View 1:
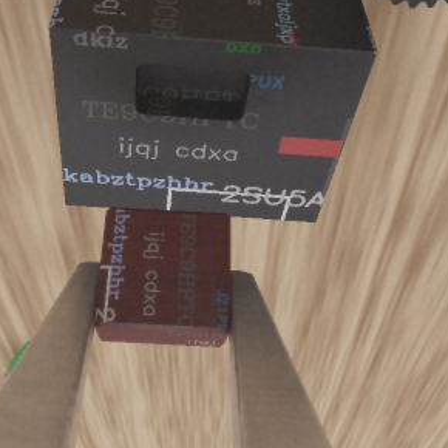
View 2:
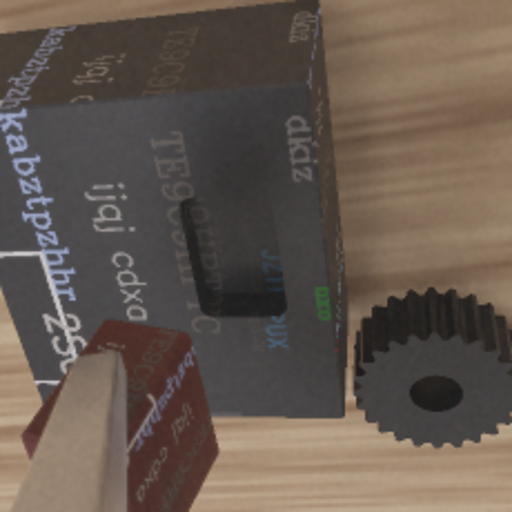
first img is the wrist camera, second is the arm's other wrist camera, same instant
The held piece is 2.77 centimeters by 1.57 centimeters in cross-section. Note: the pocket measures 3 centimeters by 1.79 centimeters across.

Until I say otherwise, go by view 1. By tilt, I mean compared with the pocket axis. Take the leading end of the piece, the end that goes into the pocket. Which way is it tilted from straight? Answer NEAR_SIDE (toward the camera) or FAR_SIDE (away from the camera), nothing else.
NEAR_SIDE
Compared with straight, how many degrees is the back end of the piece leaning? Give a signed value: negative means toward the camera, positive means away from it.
+15.3°
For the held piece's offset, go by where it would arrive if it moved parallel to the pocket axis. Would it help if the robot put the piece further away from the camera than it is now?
No
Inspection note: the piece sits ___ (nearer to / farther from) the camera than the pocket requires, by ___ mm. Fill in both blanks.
Farther from, 6 mm
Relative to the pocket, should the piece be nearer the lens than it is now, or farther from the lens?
Nearer
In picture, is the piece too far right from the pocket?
No
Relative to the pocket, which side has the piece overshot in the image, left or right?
Left
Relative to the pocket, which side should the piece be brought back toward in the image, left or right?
Right
